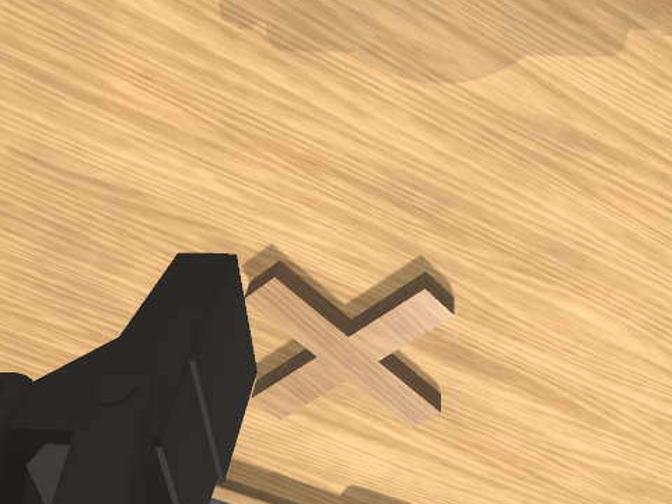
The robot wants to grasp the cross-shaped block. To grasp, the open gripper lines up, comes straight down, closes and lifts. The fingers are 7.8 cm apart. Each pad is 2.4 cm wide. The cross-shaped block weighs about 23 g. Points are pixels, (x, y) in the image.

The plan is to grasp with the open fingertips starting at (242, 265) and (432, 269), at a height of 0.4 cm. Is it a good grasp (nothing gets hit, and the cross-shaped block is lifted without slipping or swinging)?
No
